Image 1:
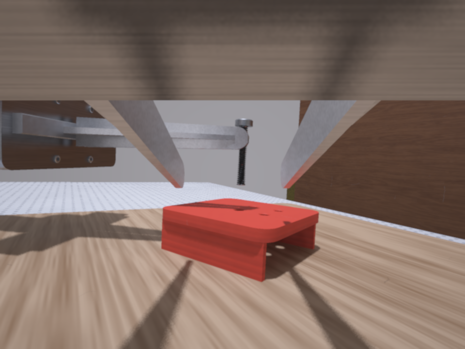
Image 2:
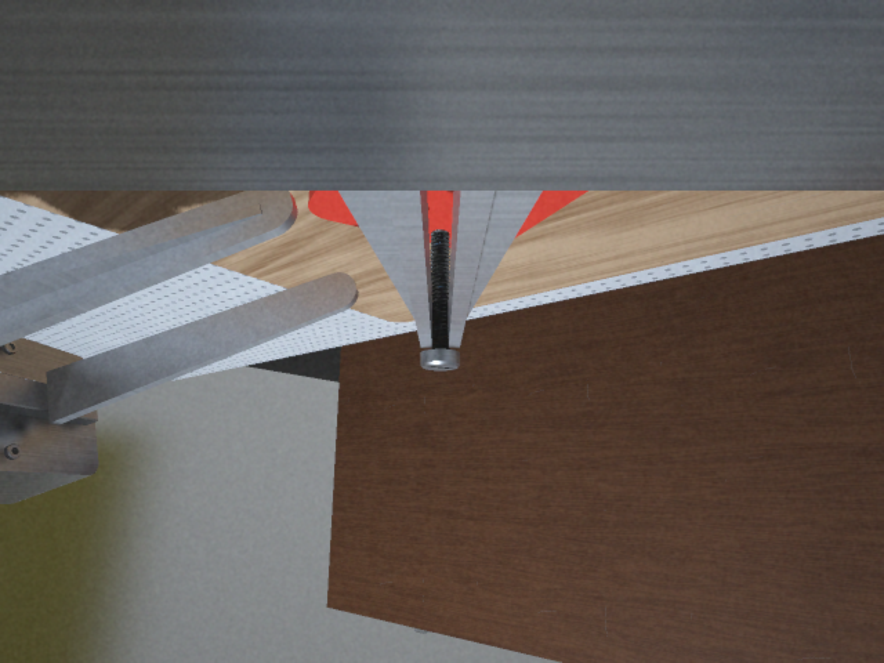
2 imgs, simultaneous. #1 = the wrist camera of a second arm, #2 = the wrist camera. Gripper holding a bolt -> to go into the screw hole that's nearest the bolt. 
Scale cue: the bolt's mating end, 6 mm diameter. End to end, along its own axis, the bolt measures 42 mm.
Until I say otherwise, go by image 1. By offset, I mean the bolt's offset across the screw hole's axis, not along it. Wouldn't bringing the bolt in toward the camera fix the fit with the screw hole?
No
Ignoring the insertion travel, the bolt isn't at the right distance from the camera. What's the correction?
Move it farther from the camera.
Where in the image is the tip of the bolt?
(240, 185)
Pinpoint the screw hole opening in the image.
(238, 209)
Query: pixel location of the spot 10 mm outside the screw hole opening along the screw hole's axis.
(239, 194)
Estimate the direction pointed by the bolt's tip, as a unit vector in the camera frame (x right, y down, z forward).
[-0.05, 1.00, 0.05]
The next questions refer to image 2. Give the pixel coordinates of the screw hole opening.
(446, 183)
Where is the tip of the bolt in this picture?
(440, 233)
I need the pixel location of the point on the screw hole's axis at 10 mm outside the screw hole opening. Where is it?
(447, 212)
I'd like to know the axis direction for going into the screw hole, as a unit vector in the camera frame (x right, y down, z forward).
[0.00, -0.96, 0.27]
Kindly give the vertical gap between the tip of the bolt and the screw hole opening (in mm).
16.6
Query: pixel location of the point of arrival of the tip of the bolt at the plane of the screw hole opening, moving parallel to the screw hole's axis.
(440, 185)
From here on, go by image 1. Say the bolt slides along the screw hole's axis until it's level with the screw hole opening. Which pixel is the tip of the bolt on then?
(239, 210)
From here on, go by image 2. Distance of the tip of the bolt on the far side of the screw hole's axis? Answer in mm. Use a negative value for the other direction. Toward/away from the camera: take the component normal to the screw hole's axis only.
0.8
